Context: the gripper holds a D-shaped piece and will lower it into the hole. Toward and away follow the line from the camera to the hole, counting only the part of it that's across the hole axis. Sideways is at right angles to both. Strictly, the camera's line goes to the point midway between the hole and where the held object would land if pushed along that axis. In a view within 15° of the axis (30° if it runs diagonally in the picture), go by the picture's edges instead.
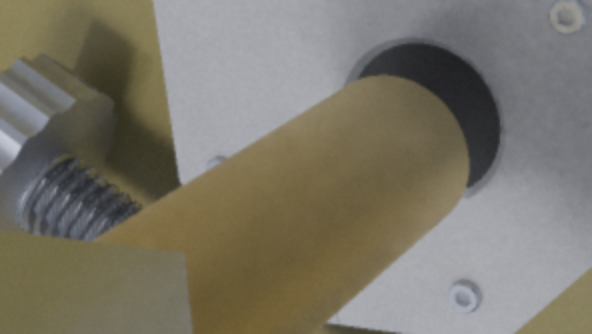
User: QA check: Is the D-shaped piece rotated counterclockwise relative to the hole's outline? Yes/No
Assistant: Yes

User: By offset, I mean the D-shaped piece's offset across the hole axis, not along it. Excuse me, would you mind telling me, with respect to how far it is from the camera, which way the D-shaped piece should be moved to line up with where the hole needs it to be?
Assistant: Nearer the camera

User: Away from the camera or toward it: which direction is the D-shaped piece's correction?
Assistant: Toward the camera.

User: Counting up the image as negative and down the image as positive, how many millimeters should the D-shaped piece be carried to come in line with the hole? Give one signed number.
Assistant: -1 mm

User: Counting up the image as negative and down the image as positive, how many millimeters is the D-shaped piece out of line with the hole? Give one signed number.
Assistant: +1 mm
